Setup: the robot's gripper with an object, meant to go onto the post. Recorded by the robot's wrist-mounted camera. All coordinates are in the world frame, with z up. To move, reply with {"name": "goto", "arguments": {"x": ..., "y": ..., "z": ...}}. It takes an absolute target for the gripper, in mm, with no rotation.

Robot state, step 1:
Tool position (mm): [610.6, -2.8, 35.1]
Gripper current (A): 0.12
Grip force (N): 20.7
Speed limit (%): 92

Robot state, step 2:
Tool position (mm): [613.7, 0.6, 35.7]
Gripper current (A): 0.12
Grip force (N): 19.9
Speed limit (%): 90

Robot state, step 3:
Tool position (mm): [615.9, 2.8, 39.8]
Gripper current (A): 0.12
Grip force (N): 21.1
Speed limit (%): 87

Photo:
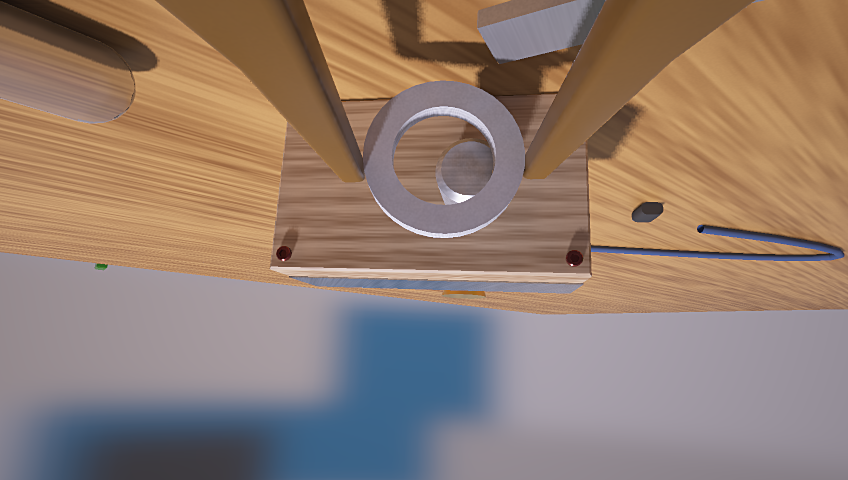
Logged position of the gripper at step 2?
[613.7, 0.6, 35.7]

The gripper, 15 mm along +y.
{"name": "goto", "arguments": {"x": 615.9, "y": 17.8, "z": 39.8}}
